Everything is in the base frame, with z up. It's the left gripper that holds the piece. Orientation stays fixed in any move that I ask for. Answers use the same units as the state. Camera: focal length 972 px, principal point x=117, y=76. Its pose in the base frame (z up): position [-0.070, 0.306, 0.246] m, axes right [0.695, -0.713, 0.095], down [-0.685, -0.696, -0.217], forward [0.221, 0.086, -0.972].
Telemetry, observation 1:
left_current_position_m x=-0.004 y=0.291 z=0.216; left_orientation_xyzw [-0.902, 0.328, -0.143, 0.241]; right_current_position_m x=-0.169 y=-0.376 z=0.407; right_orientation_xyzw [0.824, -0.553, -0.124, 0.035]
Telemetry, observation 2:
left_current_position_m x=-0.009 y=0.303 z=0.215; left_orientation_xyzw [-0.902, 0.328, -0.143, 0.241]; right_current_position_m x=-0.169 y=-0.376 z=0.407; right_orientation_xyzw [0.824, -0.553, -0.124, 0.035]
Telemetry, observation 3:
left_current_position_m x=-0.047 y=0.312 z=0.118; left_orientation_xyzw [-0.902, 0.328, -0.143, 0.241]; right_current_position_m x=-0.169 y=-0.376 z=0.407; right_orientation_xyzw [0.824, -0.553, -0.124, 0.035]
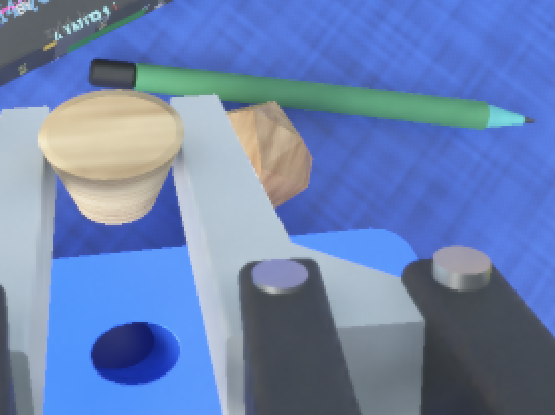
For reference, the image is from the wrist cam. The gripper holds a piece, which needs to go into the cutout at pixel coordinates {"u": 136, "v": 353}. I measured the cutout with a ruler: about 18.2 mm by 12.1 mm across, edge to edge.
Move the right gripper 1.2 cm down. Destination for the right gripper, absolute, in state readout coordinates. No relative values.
x=-0.169 y=-0.376 z=0.395

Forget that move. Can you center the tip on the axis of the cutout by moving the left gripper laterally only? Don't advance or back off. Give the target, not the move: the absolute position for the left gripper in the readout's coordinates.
x=-0.066 y=0.288 z=0.118
